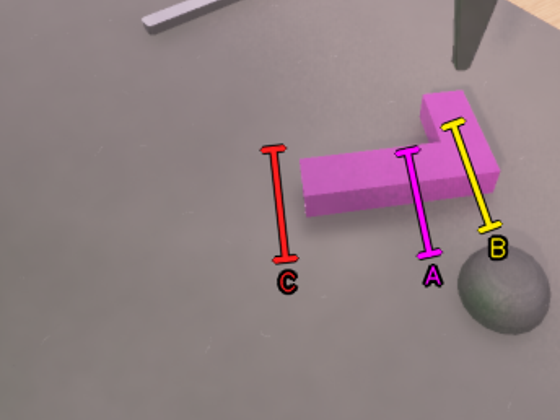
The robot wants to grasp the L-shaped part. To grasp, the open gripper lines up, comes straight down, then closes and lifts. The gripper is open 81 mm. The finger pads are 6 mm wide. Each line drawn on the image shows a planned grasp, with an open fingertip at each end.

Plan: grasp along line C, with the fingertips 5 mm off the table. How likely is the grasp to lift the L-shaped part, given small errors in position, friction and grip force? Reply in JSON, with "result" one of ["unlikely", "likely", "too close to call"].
{"result": "unlikely"}
